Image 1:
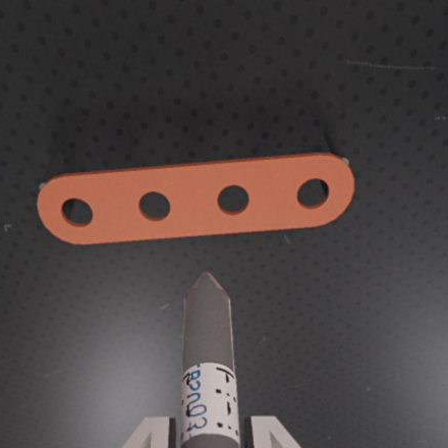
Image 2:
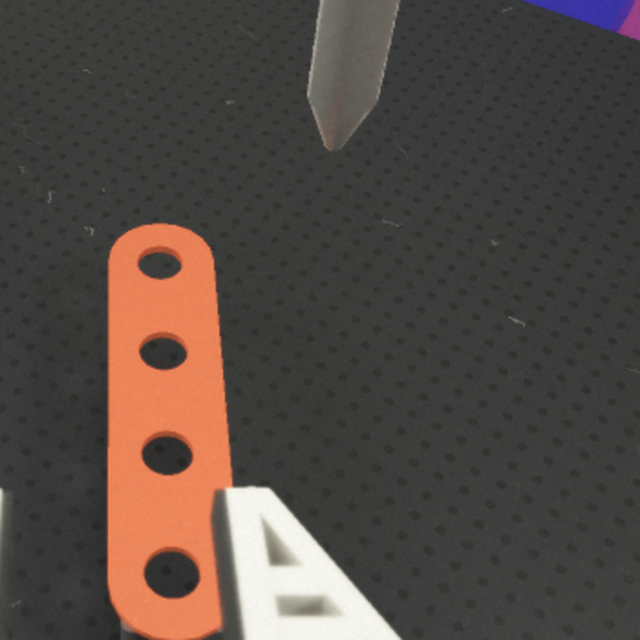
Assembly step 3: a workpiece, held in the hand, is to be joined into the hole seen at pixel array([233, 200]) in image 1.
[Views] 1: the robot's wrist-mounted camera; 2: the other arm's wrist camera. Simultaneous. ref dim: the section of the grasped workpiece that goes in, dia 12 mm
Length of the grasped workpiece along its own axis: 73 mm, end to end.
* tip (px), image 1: (206, 276)
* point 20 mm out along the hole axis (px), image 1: (235, 225)
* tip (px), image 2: (333, 145)
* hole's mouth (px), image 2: (167, 452)
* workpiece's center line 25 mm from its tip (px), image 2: (356, 16)
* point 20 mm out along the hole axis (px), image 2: (171, 408)
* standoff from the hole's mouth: 8.76 cm
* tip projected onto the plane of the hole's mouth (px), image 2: (265, 418)
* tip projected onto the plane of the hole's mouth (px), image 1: (202, 138)
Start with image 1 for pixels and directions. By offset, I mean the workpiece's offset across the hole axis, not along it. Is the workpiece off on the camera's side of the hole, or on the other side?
the camera's side
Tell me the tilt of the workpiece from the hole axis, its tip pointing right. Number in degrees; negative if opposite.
0
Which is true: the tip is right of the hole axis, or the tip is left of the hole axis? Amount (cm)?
left, 1.05 cm
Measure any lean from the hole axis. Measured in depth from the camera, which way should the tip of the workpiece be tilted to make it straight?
Away from the camera
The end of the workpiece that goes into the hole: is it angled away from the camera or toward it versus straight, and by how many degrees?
Toward the camera, 3°
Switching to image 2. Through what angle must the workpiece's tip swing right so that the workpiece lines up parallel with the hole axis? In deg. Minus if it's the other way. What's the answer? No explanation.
-3
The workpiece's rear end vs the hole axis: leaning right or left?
left
